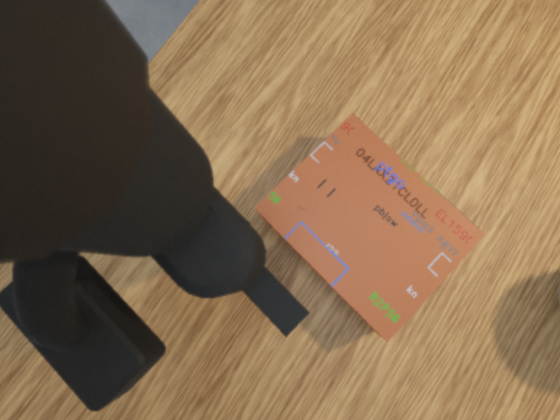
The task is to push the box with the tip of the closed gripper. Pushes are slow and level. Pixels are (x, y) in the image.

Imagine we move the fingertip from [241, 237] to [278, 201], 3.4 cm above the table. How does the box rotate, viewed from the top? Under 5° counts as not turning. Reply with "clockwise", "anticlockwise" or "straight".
clockwise
